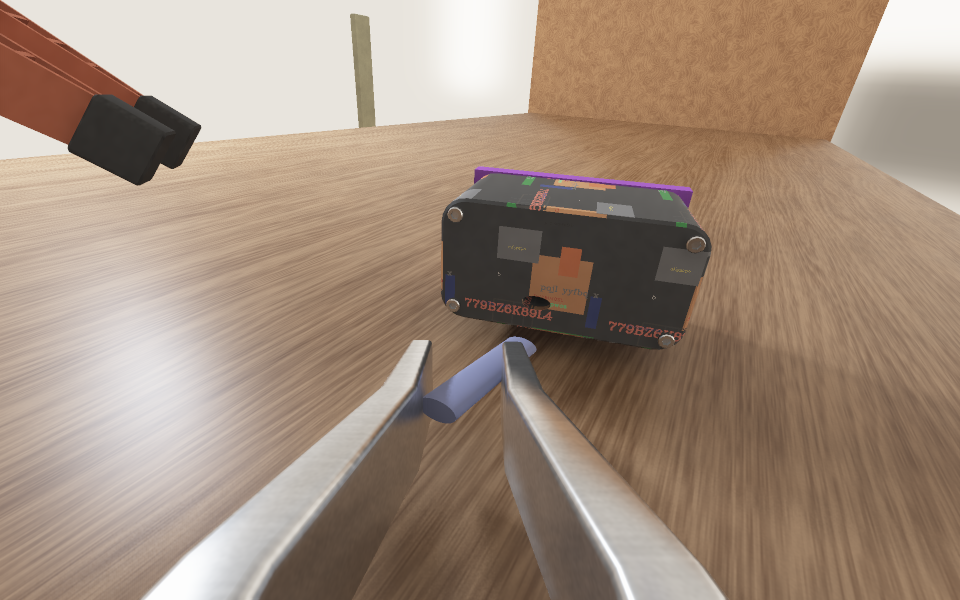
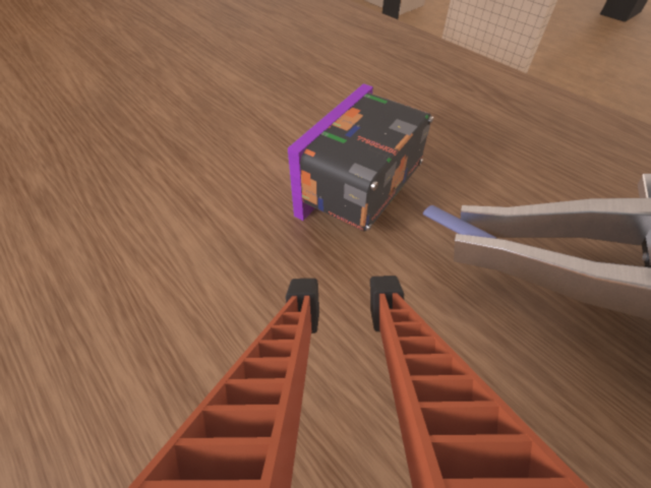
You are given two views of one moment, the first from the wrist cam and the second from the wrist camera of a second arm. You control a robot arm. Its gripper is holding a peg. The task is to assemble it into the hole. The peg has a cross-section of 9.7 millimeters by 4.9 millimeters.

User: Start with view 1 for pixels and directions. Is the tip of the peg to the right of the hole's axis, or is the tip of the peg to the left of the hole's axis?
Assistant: Left
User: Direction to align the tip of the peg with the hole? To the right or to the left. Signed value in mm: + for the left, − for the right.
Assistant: -0.7
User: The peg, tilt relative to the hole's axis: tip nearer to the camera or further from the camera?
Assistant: Further
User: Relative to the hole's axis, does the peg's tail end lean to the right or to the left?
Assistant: Left
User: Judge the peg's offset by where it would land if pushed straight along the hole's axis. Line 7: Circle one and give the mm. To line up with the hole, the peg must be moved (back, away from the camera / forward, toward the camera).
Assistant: Forward, toward the camera, 1.3 mm
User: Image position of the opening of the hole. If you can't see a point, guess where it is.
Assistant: (536, 303)
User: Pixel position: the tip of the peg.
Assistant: (521, 345)
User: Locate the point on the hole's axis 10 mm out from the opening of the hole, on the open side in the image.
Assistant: (532, 316)
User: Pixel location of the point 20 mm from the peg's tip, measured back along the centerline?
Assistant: (490, 369)
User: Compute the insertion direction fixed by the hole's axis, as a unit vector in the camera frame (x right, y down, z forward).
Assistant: [0.24, -0.44, 0.86]
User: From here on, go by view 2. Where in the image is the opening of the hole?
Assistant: (391, 191)
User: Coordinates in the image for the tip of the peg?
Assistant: (428, 210)
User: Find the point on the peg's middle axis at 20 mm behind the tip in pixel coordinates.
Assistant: (455, 224)
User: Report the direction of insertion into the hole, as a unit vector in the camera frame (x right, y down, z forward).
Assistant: [-0.83, -0.43, 0.35]
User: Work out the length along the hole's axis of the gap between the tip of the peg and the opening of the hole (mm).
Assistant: 26.3 mm
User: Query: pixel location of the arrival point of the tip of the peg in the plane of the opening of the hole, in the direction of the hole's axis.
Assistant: (390, 193)
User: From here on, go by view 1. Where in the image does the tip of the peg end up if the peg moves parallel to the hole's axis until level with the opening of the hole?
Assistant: (533, 305)
